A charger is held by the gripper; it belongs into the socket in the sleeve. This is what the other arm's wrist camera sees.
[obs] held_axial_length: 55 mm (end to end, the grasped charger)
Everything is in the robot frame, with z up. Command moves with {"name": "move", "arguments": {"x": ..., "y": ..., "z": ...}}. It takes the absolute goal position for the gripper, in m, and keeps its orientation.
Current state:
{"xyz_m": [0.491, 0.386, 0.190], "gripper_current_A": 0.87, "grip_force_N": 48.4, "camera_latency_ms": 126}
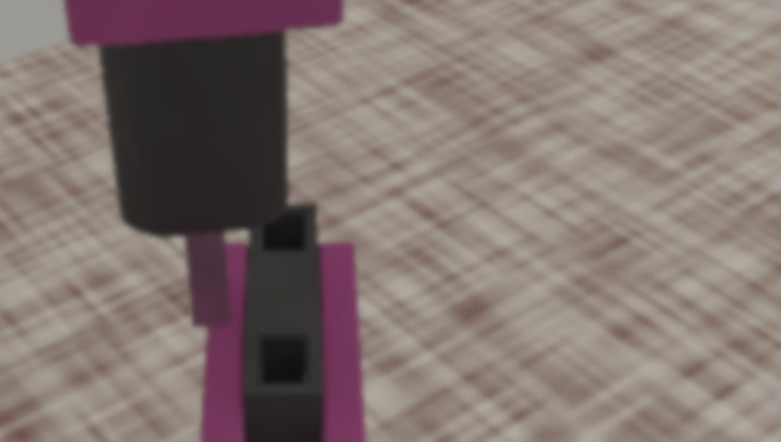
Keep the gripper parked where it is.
{"name": "move", "arguments": {"x": 0.491, "y": 0.386, "z": 0.190}}
